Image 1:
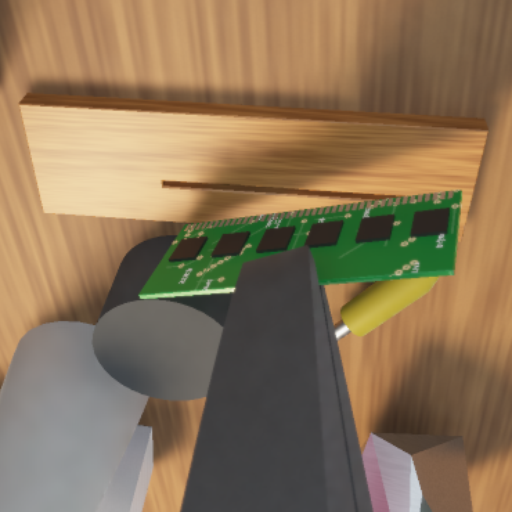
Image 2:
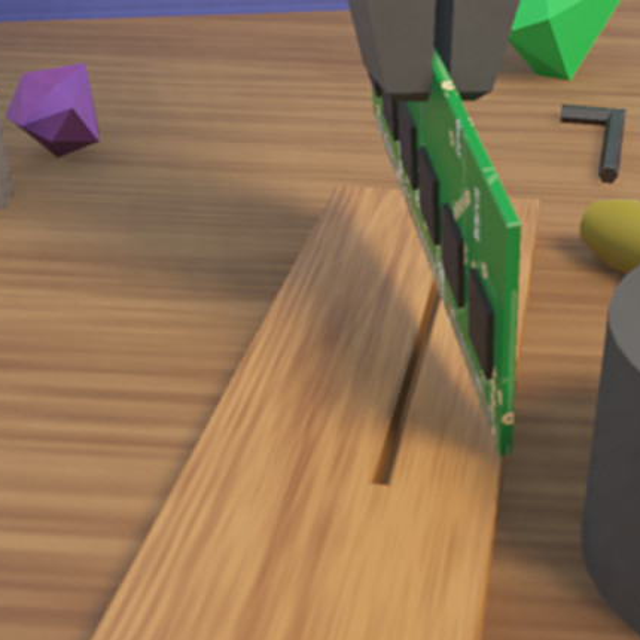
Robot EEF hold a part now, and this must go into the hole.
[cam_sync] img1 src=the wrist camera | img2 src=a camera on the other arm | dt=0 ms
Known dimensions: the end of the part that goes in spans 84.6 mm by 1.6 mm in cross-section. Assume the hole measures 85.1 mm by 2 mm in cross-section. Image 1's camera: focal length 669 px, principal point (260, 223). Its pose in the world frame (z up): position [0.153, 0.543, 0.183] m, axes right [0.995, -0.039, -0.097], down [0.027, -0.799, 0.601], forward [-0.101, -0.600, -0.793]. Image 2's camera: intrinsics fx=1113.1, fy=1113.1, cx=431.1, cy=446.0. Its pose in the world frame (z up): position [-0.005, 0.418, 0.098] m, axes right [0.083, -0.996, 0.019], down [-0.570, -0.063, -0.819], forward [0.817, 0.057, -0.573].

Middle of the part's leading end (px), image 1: (311, 210)
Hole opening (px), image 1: (303, 193)
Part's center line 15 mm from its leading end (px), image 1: (298, 240)
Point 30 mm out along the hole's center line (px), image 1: (297, 257)
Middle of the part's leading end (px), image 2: (431, 258)
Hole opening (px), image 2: (427, 317)
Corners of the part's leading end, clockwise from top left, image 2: (375, 124), (384, 123), (507, 444), (495, 446)
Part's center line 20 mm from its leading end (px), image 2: (427, 139)
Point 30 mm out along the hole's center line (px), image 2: (431, 123)
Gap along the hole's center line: 8.5 mm
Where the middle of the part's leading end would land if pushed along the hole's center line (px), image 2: (430, 308)
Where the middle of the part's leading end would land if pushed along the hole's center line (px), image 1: (312, 193)

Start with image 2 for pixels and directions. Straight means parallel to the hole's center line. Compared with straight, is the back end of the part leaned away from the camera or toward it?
Toward the camera

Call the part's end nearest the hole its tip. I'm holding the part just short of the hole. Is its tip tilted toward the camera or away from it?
Away from the camera.

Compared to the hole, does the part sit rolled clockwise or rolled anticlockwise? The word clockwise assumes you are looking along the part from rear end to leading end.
Anticlockwise

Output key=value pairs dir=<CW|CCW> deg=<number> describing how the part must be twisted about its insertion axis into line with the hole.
dir=CW deg=20.4

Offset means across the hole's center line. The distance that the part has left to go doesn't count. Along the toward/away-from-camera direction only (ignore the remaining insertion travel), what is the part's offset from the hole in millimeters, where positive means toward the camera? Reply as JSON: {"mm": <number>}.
{"mm": -2.8}

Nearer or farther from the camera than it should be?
farther

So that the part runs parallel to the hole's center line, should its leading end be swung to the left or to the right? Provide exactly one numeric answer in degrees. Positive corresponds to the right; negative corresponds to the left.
-2.2

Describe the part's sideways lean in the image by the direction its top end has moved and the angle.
Left, 2.2°
